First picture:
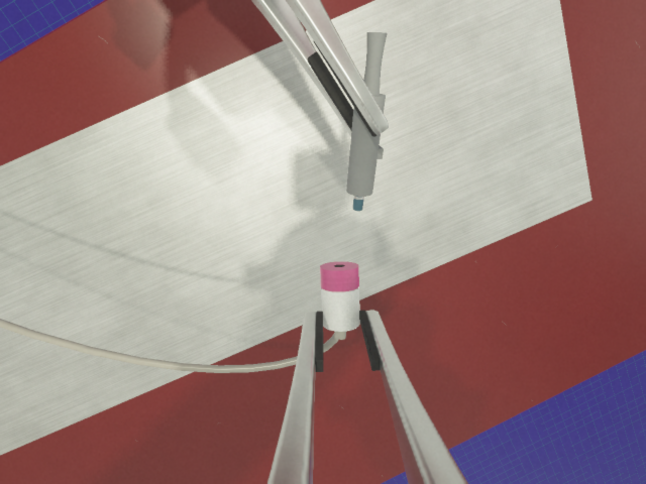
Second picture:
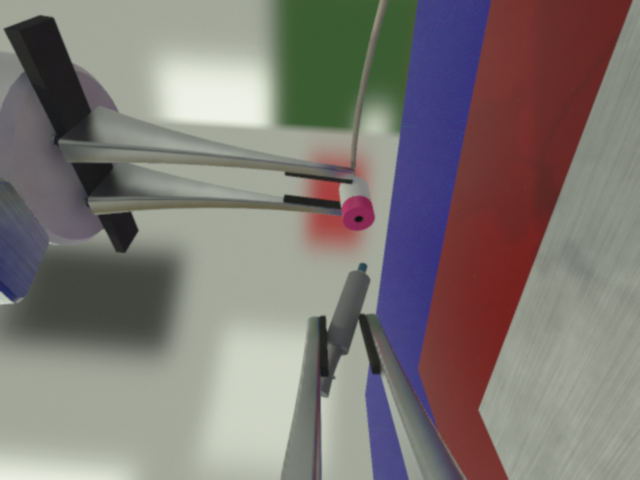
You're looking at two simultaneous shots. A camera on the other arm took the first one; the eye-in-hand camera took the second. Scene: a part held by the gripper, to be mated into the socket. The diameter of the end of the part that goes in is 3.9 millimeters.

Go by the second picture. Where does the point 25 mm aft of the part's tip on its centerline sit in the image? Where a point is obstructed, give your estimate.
(347, 313)

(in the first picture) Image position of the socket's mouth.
(339, 265)

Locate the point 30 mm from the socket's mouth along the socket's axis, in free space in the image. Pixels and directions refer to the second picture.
(367, 268)

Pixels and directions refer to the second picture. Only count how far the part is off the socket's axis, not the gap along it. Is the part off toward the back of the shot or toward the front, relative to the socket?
Toward the back

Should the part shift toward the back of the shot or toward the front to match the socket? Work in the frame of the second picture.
Toward the front

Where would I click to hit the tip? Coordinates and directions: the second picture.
(363, 265)

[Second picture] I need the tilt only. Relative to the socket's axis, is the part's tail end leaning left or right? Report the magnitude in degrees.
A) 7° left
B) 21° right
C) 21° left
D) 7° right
C

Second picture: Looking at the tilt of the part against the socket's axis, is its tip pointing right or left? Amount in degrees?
21° right

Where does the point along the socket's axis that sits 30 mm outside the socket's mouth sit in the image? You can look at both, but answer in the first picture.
(337, 188)

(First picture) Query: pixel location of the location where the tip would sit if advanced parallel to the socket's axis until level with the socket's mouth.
(358, 264)

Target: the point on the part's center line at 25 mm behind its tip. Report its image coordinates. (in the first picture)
(364, 142)

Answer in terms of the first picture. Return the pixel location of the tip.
(357, 209)

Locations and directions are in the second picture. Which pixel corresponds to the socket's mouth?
(358, 219)

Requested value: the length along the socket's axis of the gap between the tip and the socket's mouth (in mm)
22

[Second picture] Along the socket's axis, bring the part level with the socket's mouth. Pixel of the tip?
(357, 231)

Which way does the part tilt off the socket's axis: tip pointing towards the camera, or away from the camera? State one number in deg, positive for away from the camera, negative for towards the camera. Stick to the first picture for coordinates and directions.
21

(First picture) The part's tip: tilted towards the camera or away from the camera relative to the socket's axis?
away
